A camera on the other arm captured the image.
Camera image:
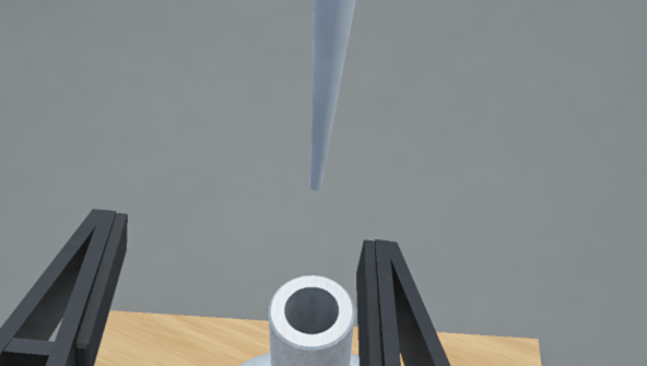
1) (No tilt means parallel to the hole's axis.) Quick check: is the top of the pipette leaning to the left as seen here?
No.

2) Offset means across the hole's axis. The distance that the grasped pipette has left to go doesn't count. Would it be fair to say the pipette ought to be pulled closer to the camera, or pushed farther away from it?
pushed

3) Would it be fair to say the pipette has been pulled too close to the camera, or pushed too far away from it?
pulled

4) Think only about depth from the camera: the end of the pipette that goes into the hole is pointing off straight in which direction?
Toward the camera

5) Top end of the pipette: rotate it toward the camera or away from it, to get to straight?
Toward

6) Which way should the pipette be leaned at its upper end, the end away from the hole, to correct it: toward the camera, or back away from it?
Toward the camera
